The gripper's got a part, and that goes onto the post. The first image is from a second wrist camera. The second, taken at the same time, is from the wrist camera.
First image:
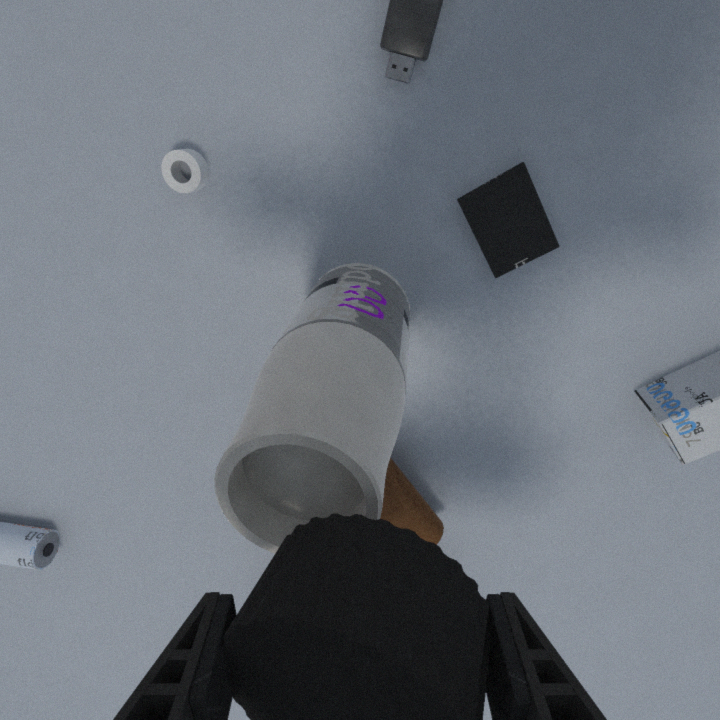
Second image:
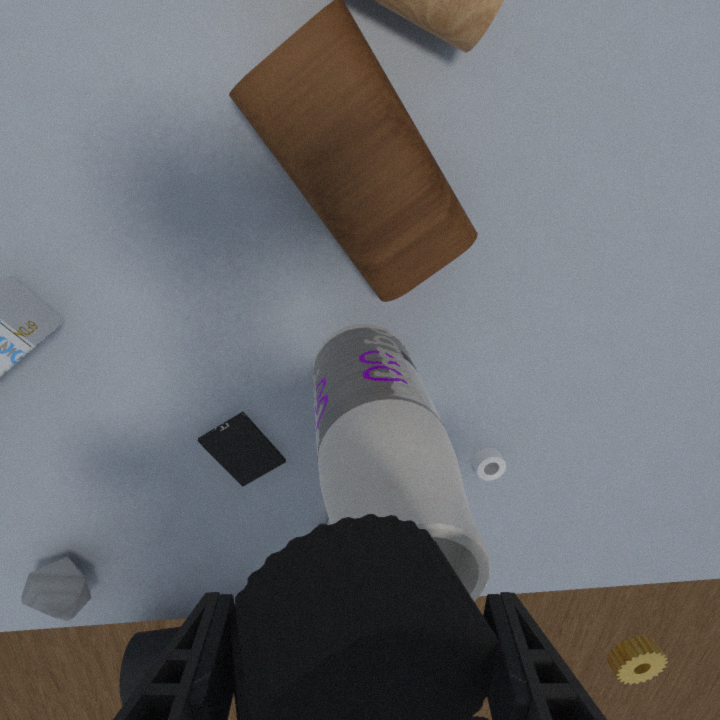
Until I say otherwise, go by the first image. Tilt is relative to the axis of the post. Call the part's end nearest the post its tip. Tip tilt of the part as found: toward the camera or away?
As found, the tip is tilted 3° toward the camera.
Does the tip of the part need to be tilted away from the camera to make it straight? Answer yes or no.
yes
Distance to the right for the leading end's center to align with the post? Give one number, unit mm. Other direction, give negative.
-19.5
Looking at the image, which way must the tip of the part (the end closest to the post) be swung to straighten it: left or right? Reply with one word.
left
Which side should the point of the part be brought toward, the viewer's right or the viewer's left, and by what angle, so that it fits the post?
The viewer's left, 13°
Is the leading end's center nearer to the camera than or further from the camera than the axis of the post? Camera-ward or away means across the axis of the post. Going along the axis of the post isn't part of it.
further
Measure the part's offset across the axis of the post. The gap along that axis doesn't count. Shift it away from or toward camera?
Toward
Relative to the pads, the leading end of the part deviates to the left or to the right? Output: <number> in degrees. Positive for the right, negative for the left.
20
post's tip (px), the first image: (296,501)
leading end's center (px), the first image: (377,600)
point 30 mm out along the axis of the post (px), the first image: (247,648)
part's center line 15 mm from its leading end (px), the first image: (349,679)
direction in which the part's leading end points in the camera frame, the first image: [0.34, -0.43, 0.84]
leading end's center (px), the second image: (342,602)
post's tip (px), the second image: (417,583)
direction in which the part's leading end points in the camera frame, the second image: [-0.34, -0.42, 0.85]
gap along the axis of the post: 11.4 mm
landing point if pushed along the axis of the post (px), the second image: (337,553)
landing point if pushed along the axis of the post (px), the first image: (382,551)
